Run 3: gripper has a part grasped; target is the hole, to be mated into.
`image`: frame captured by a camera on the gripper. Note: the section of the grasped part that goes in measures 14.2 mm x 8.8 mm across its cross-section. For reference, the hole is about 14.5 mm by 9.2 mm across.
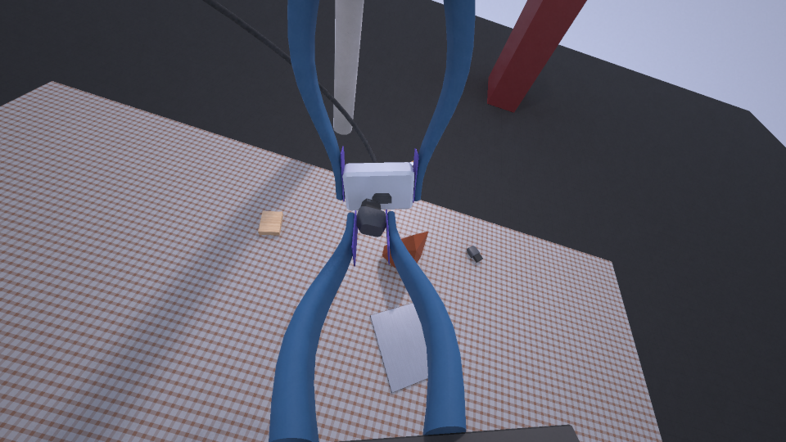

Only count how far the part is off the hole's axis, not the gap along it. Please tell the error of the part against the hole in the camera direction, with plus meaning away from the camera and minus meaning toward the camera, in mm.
+5 mm

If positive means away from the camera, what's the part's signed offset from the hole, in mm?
+5 mm

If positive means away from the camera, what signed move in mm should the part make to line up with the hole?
-5 mm

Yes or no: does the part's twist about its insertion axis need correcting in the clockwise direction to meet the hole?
No

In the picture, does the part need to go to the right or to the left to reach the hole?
It needs to go to the right.

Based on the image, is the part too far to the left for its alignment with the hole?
Yes
